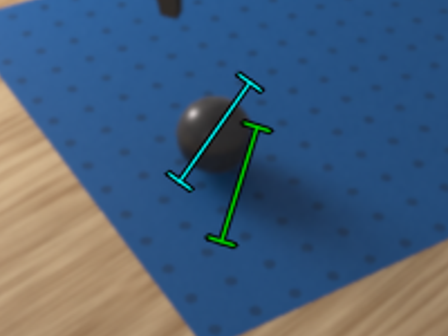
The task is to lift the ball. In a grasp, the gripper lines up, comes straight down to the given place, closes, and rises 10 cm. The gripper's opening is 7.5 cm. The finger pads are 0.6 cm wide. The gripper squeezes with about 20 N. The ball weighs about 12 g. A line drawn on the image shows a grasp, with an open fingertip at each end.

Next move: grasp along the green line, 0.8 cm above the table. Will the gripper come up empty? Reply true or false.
true
